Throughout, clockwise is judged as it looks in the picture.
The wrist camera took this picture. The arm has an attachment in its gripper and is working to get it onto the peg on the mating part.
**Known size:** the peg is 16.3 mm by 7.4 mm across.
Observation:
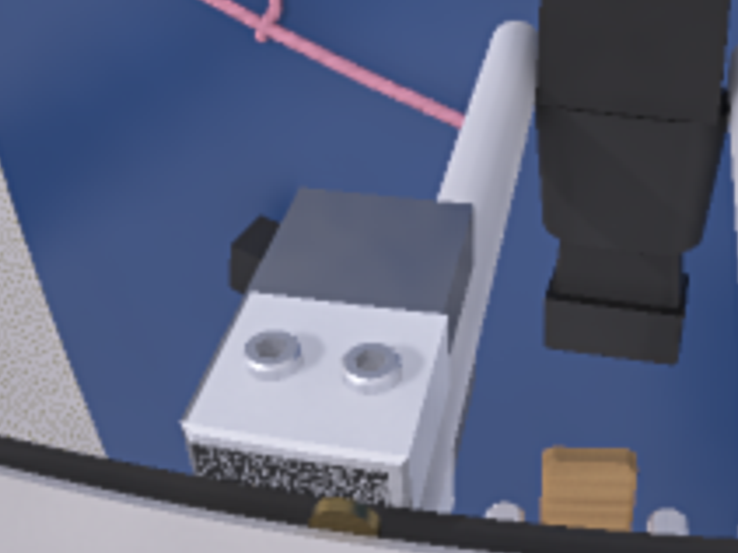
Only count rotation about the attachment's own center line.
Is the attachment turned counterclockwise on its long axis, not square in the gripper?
No
